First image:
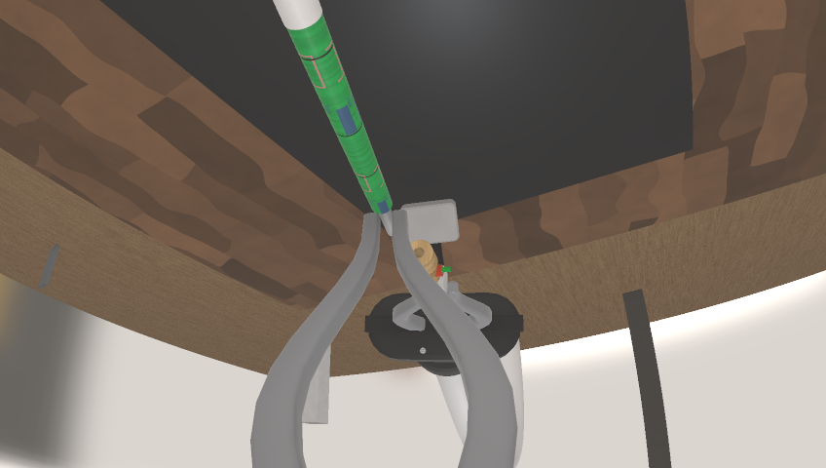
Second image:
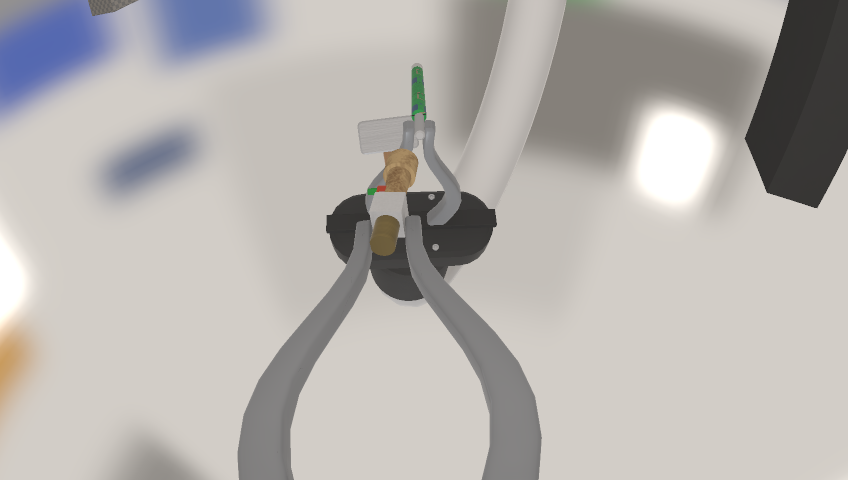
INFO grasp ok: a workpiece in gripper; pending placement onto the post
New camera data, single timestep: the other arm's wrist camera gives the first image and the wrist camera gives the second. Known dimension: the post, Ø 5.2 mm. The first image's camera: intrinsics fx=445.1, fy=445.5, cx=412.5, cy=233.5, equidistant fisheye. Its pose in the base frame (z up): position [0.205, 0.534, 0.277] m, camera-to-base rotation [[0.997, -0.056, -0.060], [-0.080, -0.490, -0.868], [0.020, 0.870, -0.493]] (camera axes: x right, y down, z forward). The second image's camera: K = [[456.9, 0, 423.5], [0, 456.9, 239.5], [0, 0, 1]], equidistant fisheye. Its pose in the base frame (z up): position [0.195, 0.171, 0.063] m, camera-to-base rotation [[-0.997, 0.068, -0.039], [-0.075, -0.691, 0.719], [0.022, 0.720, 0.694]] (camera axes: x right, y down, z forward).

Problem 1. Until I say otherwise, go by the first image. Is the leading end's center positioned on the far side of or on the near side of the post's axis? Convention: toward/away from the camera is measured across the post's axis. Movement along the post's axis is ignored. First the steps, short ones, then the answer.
Leading end at (418, 252), post at (393, 231)
Gap along the axis ≈ 24.5 mm
Pushed straight on, it lands at (412, 233)
Its miss has a component of 8.4 px to the near side
Scale that way ≈ 2.12 px/mm
Offset = 8.4 / 2.12 = 4.0 mm
=> Near side
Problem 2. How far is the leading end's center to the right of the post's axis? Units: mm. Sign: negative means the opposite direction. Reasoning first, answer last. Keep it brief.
Leading end at (418, 252), post at (393, 231)
Gap along the axis ≈ 24.5 mm
Pushed straight on, it lands at (412, 233)
Its miss has a component of 16.9 px right
Scale that way ≈ 2.32 px/mm
Offset = 16.9 / 2.32 = 7.3 mm
=> +7.3
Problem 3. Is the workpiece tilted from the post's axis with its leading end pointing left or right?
Left
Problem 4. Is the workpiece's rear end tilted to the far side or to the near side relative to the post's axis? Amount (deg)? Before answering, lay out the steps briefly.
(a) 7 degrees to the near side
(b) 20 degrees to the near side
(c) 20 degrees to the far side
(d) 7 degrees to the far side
Leading end at (418, 252)
30 mm back along its center line: (431, 275)
If it were straight, that would be at (424, 271)
The difference has a component of 6.8 px to the near side
At about 1.75 px/mm, that's 6.8 / 1.75 = 3.9 mm
Its rear end leans asin(3.9 / 30) = 7° that way, so its leading end points to the far side
=> a
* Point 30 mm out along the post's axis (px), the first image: (403, 254)
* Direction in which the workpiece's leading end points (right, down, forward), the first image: [-0.25, -0.45, -0.86]
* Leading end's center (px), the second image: (402, 161)
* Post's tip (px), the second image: (419, 135)
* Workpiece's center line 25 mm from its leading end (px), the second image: (394, 194)
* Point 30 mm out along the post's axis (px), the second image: (421, 163)
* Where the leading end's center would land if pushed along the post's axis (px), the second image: (403, 139)
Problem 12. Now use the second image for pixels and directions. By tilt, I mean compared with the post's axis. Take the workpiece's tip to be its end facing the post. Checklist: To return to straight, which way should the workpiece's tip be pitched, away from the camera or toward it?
The tip should be pitched 6° away from the camera.
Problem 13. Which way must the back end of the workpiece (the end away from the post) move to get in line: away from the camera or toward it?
Toward it
